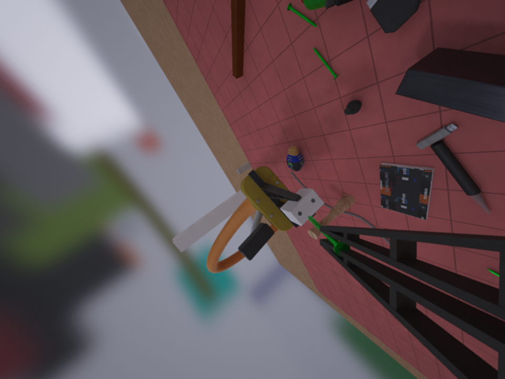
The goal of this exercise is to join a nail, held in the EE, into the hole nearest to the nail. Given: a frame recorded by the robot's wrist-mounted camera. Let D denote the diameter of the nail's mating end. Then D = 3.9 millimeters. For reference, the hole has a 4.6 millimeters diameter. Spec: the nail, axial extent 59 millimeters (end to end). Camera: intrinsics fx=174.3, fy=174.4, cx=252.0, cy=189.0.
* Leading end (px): (308, 216)
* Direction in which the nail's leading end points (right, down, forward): [0.00, -0.15, 0.99]
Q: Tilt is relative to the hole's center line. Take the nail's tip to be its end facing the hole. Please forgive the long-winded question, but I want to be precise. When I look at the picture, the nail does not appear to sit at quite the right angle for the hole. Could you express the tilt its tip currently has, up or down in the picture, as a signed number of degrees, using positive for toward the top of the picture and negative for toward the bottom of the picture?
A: +11°
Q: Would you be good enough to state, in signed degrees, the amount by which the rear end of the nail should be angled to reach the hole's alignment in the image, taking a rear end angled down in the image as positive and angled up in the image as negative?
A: -11°
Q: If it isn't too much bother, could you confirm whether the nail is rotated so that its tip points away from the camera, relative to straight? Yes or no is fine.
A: Yes
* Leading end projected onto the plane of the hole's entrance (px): (299, 213)
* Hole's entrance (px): (300, 213)
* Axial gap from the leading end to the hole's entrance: 19.3 mm
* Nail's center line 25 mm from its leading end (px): (318, 226)
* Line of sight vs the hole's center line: 26 degrees
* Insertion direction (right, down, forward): [-0.16, -0.01, 0.99]
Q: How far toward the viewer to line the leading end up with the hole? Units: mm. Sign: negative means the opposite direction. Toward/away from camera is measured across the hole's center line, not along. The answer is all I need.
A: -1.1
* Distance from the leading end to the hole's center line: 1.1 mm
